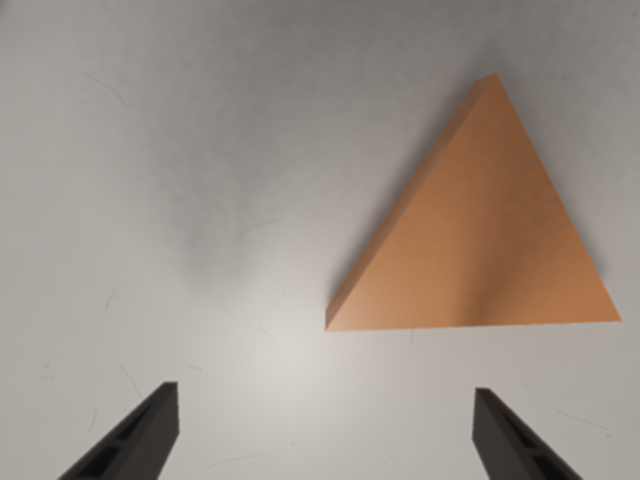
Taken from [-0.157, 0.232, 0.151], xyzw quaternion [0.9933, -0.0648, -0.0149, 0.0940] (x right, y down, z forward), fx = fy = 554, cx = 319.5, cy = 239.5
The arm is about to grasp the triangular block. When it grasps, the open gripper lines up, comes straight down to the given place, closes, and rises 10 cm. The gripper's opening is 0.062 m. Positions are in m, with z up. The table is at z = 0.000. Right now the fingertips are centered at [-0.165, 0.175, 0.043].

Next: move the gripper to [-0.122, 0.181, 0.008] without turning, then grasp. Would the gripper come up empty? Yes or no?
Yes
